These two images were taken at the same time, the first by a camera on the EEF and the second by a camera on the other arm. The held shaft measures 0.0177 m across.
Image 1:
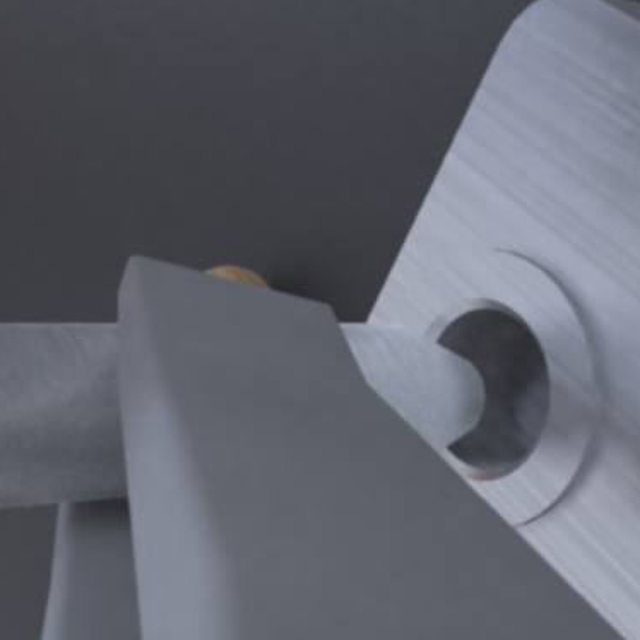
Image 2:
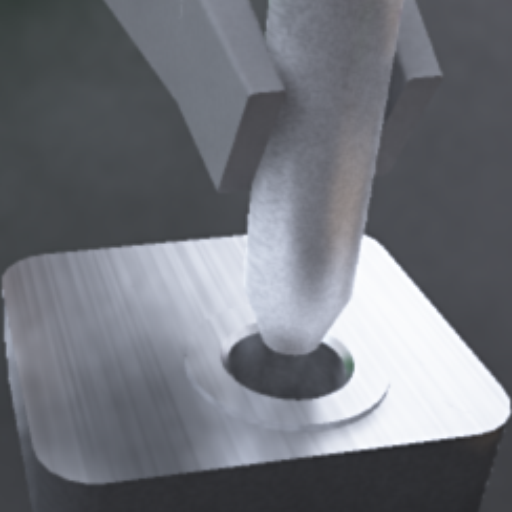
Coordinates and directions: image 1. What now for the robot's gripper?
It's lined up and straight, so guide it straight in.
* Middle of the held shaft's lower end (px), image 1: (455, 395)
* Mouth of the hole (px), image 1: (476, 389)
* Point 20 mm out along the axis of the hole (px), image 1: (352, 395)
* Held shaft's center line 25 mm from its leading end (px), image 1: (293, 402)
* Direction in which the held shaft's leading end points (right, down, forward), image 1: [0.86, -0.03, 0.52]
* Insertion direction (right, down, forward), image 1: [0.86, -0.04, 0.51]
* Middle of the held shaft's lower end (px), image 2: (290, 338)
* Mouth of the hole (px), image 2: (286, 358)
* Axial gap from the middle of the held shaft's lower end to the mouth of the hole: 0.0038 m
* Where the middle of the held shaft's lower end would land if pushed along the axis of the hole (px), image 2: (288, 356)
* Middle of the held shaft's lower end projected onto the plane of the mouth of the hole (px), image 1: (477, 394)
